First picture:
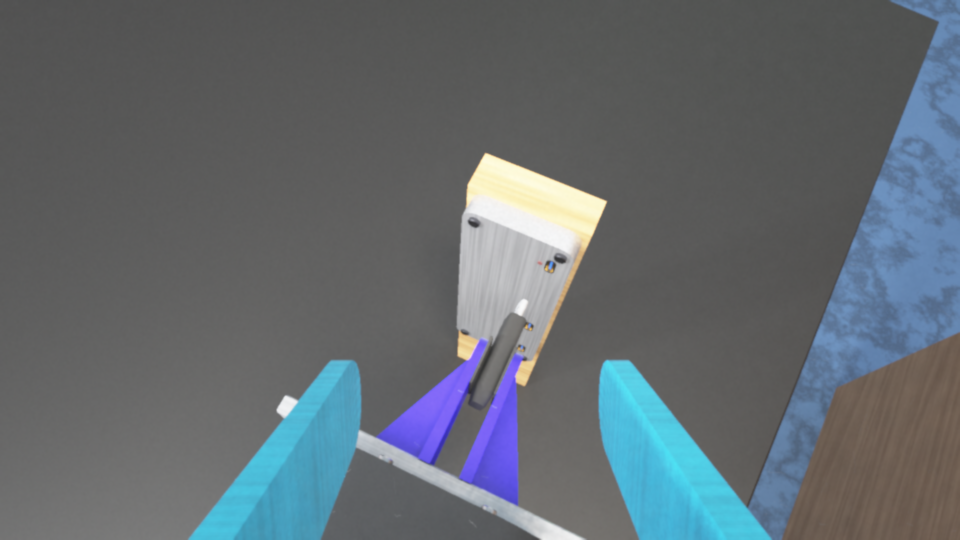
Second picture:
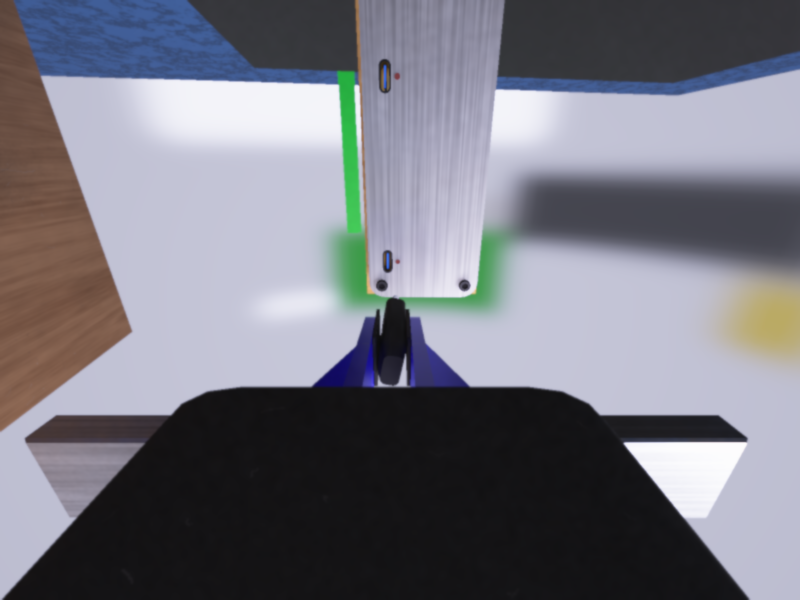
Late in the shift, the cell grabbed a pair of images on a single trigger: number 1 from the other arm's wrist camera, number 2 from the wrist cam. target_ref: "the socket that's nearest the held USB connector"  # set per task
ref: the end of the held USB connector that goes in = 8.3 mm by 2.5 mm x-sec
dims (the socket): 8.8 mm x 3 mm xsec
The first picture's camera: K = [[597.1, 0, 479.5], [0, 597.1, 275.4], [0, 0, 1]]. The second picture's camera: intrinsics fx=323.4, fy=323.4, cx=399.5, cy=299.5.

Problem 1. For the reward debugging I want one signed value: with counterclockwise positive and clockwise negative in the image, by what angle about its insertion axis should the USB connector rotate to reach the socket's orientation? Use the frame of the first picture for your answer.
11°

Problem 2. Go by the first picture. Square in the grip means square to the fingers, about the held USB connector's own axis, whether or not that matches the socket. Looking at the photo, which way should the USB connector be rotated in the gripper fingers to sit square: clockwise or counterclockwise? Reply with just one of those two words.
counterclockwise

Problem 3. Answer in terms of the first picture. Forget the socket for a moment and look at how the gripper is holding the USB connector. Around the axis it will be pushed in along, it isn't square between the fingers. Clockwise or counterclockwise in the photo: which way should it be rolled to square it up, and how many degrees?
counterclockwise, 11 degrees

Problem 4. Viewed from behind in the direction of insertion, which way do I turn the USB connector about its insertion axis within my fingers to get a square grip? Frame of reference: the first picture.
Anticlockwise

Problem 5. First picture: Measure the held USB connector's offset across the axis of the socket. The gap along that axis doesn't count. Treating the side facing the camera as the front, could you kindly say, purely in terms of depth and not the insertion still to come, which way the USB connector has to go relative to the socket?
Toward the back

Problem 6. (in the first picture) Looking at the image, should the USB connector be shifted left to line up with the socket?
No
